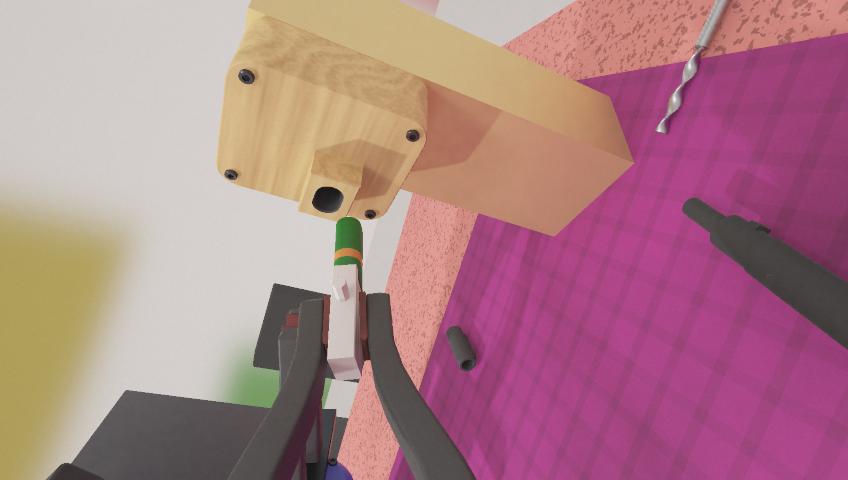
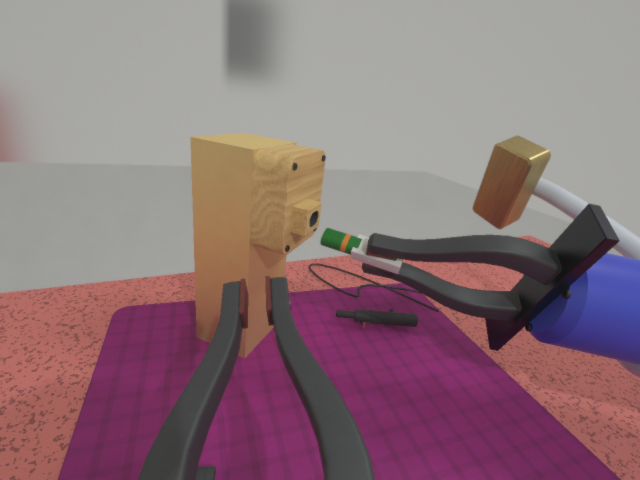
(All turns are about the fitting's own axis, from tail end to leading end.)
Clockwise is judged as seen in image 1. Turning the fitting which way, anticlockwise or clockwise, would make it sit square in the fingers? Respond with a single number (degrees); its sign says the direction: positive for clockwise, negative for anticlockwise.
3

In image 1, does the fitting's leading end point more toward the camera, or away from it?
Away
